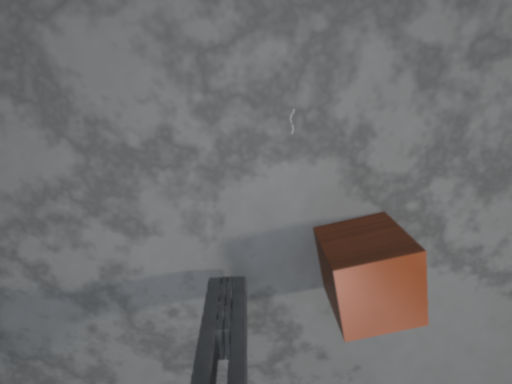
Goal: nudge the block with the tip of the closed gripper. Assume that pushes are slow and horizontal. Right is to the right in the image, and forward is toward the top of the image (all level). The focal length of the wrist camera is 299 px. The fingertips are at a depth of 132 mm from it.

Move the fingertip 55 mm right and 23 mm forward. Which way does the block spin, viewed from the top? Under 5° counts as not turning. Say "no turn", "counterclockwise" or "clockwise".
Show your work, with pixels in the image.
The push goes from [228, 288] to [357, 241].
In the image, it goes mostly right.
The center of mass is at [366, 272]. Projected to the push's height, it's at [358, 260].
The push's line passes above the center of mass.
Pushing right, above the center of mass, turns it clockwise.
Answer: clockwise

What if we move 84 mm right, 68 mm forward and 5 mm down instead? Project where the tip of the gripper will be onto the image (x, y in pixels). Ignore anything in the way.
[442, 129]
